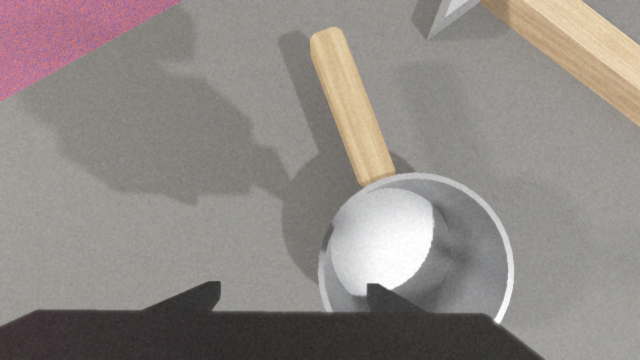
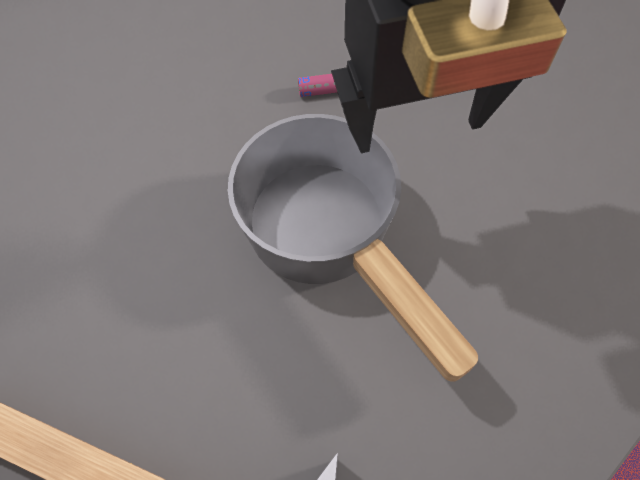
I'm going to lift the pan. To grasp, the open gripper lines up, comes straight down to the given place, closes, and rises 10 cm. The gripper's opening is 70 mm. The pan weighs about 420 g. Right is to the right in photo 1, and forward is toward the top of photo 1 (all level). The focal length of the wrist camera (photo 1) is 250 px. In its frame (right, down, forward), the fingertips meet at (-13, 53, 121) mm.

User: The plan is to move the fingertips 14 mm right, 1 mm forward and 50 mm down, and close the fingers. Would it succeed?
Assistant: Yes.
